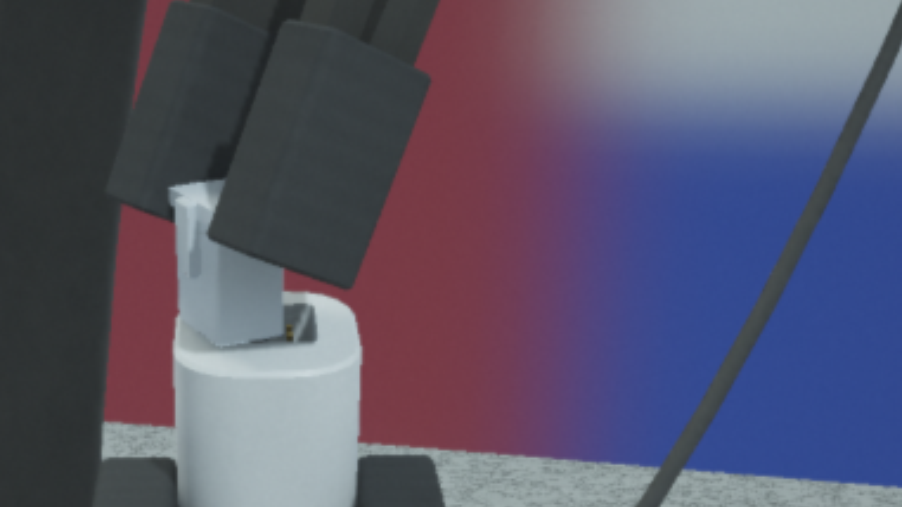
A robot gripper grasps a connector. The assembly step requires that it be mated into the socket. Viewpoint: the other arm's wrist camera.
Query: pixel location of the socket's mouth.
[278, 322]
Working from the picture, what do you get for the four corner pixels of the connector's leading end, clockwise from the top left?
[177, 318], [241, 307], [285, 336], [218, 348]
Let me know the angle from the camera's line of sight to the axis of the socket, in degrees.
69
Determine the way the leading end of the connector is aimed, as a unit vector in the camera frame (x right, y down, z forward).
[0.03, 0.90, 0.43]
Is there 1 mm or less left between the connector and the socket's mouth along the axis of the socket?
Yes
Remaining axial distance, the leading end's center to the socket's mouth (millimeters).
0.4 mm
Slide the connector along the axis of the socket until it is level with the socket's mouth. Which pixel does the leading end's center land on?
[230, 330]
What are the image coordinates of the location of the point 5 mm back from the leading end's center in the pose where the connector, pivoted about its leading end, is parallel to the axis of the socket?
[229, 287]
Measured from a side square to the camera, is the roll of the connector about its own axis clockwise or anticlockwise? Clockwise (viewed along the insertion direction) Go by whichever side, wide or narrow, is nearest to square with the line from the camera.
Anticlockwise
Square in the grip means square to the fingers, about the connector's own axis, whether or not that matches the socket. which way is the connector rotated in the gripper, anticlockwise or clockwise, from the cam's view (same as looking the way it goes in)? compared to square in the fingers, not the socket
clockwise
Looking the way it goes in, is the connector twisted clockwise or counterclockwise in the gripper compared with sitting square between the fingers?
It's twisted clockwise in the gripper.
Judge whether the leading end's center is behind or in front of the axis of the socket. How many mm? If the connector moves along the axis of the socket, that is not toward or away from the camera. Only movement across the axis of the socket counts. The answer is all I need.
2.5 mm in front
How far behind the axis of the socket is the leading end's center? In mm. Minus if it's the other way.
-2.5
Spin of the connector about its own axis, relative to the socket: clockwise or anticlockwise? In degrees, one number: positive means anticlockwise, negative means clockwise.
25
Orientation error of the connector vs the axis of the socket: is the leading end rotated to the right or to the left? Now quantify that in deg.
1° right
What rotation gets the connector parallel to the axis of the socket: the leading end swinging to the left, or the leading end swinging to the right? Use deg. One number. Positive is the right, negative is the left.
-1
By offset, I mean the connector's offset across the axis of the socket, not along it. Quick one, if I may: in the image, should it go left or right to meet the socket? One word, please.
right
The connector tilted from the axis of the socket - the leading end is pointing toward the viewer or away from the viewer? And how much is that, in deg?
3° toward
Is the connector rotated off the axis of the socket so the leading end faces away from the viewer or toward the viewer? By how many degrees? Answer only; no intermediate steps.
3° toward
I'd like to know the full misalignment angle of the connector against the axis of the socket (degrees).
3
